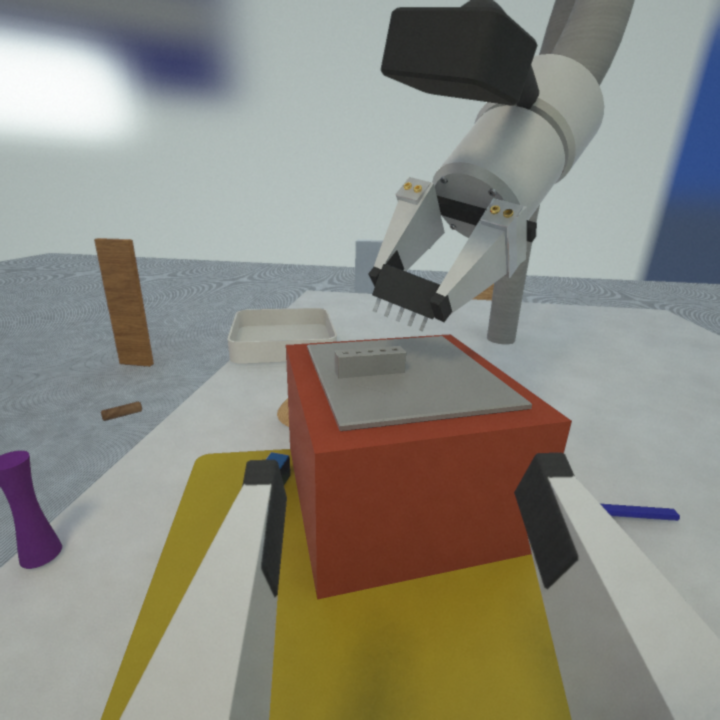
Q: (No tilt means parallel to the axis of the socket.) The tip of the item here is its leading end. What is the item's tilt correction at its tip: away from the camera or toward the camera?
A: The tip needs 6° away from the camera.
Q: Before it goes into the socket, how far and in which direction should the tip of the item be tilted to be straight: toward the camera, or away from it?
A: 6° away from the camera
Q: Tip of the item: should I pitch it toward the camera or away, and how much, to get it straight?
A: Away, 6°
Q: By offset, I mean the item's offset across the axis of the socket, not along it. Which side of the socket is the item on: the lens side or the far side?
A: the far side
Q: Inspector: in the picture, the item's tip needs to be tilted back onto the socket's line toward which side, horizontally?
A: Right
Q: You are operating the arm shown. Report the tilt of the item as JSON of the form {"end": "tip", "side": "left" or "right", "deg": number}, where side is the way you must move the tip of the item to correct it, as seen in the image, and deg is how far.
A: {"end": "tip", "side": "right", "deg": 18}
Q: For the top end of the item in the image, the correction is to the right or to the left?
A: left
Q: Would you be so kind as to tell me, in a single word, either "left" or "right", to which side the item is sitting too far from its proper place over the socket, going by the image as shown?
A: right
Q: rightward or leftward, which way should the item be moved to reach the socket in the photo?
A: leftward
